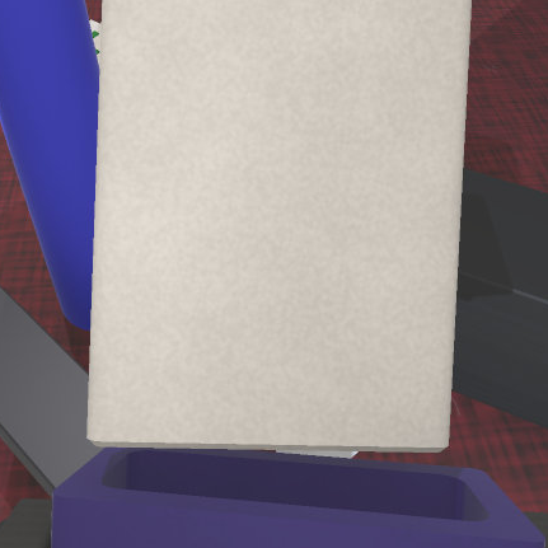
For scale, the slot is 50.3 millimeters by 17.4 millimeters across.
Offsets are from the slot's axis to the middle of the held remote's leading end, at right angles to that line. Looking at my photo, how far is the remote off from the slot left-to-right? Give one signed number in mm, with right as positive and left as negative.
-3 mm
